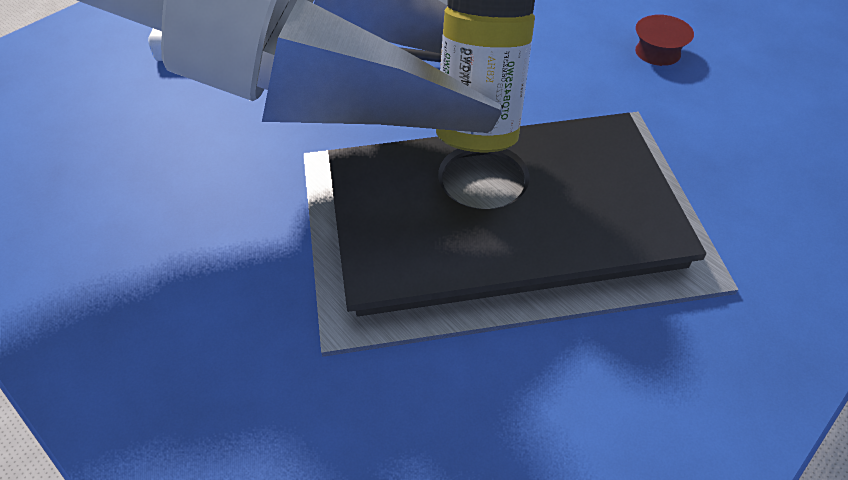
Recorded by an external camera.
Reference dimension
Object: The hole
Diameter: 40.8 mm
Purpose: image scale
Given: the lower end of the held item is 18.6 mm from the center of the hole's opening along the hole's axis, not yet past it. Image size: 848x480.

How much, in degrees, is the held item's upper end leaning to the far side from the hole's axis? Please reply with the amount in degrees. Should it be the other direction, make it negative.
22
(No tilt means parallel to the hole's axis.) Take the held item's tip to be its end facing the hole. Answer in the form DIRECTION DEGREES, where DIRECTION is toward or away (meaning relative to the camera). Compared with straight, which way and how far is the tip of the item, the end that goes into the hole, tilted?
toward 22
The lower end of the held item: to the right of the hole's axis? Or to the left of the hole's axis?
Left
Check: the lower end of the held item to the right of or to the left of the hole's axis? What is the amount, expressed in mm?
4.8 mm left
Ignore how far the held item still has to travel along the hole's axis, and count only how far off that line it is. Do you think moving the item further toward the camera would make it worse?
No
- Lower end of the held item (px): (476, 138)
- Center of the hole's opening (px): (483, 174)
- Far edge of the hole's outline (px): (485, 146)
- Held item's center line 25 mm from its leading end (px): (482, 86)
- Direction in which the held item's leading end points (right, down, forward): [-0.05, 0.87, 0.49]
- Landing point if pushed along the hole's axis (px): (474, 165)
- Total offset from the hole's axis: 7.6 mm
